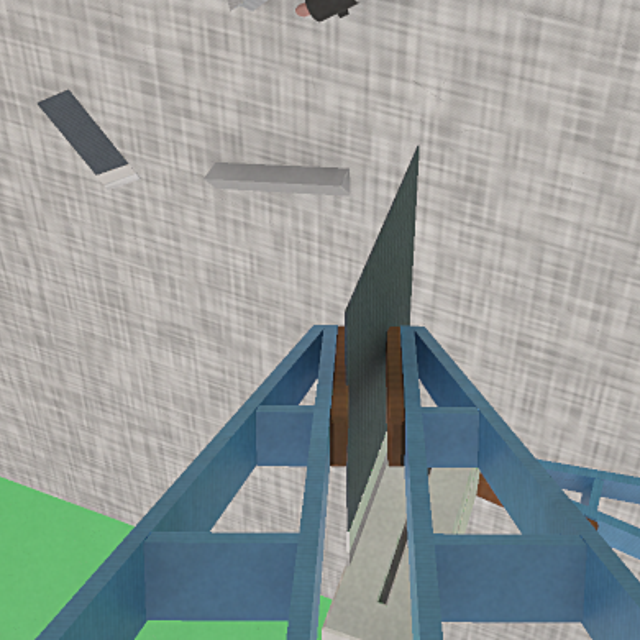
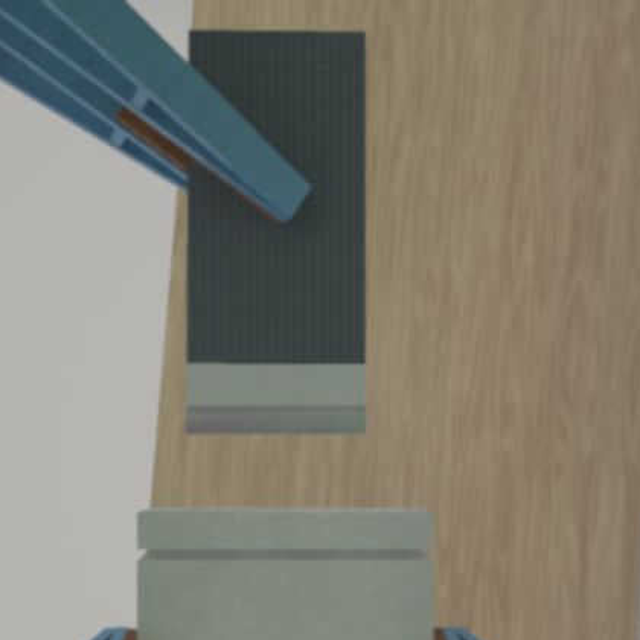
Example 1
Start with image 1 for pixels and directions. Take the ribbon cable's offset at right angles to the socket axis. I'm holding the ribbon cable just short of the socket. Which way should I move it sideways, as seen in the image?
Right.
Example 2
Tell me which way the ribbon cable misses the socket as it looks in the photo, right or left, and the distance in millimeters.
Left, 5.0 millimeters
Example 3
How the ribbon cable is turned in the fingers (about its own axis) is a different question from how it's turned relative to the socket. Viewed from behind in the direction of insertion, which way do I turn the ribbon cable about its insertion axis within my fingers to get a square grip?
Anticlockwise
